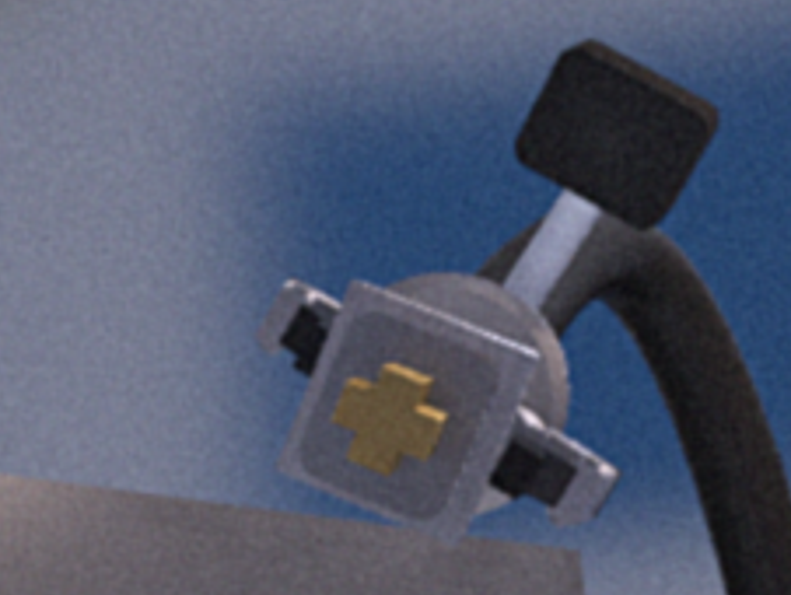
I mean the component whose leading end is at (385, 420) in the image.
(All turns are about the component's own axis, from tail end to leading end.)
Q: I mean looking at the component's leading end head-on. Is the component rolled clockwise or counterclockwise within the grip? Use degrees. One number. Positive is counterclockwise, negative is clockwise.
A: +8

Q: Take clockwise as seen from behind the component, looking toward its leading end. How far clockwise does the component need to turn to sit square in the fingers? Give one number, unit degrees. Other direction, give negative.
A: -8

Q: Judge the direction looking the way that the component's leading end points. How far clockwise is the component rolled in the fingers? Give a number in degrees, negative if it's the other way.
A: +8
